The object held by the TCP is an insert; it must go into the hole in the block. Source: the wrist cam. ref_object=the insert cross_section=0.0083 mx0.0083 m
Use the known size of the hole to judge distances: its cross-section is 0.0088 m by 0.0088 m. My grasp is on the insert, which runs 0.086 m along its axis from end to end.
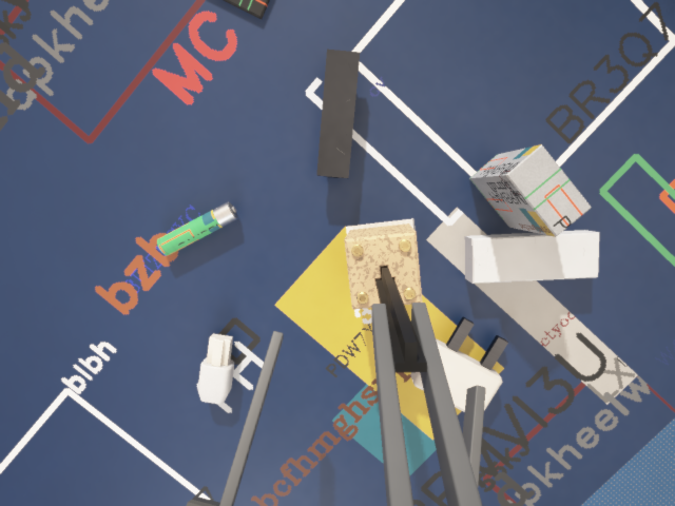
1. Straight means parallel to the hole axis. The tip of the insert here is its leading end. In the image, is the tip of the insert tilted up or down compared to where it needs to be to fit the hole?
up
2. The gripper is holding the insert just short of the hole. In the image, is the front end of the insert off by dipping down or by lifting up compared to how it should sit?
up
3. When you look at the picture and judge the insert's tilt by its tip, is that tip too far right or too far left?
The tip is too far left.
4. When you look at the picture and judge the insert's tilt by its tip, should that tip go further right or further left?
The tip should go further right.
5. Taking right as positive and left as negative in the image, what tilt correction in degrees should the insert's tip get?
3°
